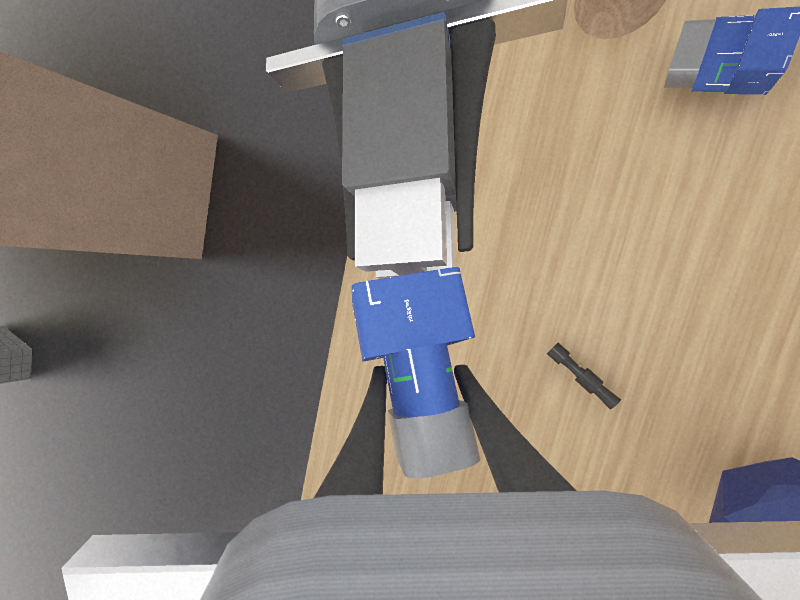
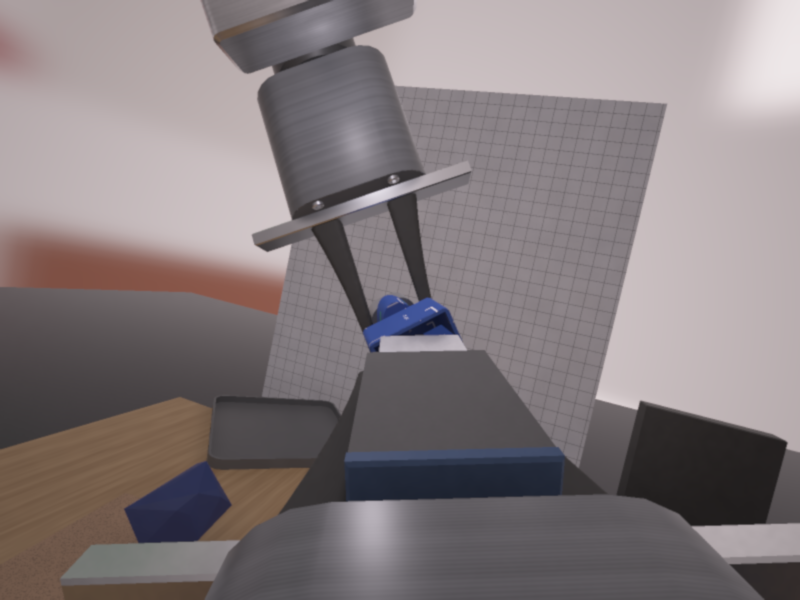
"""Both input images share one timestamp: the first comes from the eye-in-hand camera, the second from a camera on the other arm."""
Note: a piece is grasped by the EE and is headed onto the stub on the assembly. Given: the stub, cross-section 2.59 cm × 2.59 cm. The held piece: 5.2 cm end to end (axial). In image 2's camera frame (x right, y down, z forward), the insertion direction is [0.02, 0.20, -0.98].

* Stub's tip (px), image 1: [409, 271]
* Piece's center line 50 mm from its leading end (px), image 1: [433, 451]
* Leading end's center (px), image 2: [425, 363]
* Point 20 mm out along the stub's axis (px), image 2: [415, 352]
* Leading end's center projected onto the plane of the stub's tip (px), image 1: [400, 271]
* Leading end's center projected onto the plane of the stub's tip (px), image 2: [426, 368]
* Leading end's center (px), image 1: [400, 286]

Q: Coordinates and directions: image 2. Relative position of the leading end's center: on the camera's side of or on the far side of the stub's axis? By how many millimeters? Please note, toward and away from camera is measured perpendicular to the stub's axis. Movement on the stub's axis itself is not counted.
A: Camera's side, 0.7 mm

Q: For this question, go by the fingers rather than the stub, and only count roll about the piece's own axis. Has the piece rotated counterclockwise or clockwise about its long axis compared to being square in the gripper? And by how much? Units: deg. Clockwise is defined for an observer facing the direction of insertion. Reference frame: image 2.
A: Clockwise, 6°
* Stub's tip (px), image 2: [419, 372]

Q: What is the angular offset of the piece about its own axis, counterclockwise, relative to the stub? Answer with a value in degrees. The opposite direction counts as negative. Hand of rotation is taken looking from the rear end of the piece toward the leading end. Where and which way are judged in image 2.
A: -24

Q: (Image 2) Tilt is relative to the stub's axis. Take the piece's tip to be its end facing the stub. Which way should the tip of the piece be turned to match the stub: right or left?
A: Left

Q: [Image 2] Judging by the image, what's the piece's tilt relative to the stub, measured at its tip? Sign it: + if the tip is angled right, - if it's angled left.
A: 11°

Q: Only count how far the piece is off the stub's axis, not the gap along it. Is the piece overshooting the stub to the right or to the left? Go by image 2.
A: right

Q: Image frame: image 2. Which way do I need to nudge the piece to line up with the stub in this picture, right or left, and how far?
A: Left, 2.6 mm
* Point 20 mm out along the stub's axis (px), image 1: [410, 335]
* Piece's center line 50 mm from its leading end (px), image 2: [397, 327]

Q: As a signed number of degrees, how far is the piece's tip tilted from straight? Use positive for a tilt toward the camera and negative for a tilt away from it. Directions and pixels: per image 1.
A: -2°
